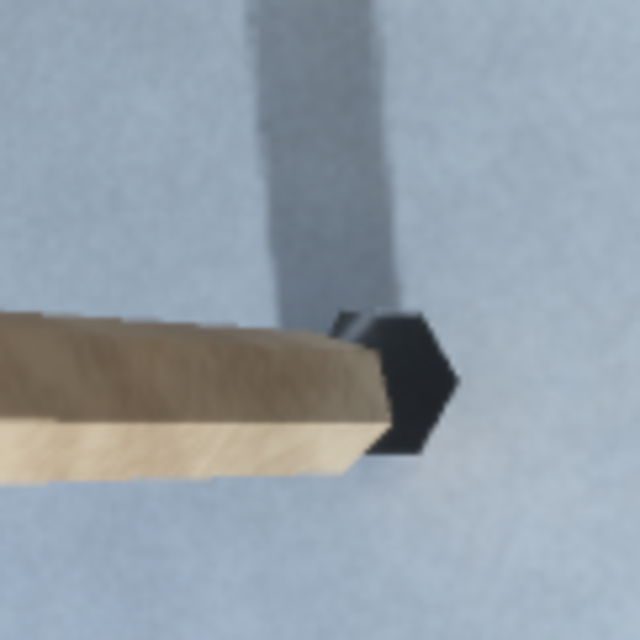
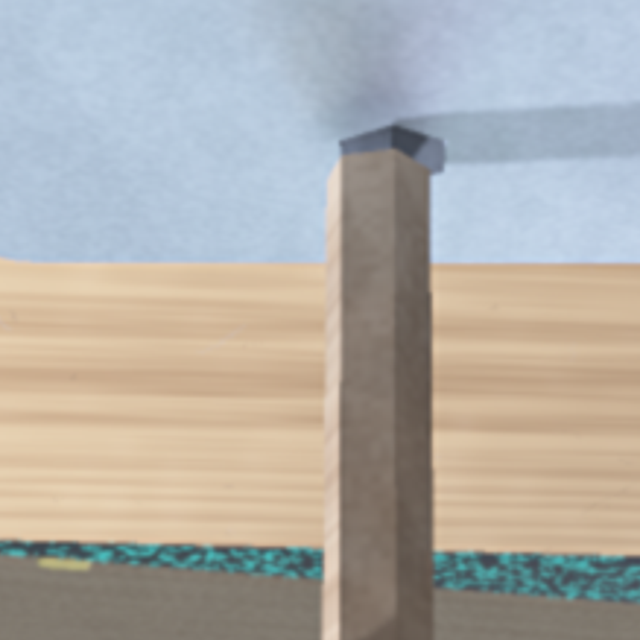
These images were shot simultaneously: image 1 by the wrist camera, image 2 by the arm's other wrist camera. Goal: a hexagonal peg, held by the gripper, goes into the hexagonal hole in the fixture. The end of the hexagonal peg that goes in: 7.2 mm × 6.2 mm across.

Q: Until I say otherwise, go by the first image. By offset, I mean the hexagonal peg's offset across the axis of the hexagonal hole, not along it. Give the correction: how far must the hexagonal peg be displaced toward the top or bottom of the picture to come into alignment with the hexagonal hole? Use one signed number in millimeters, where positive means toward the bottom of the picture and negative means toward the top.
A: -1.0 mm
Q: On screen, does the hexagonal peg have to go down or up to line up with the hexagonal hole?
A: Up
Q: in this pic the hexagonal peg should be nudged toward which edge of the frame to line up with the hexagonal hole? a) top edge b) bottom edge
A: a
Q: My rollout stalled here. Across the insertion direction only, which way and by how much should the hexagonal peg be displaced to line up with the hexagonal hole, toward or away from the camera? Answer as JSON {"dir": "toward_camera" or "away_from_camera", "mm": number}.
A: {"dir": "toward_camera", "mm": 1.8}
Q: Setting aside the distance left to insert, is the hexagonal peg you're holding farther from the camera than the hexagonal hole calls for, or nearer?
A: Farther
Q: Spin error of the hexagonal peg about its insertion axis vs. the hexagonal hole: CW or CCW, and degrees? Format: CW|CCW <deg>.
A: CW 17
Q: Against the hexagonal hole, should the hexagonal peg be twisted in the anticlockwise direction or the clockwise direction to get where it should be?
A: anticlockwise
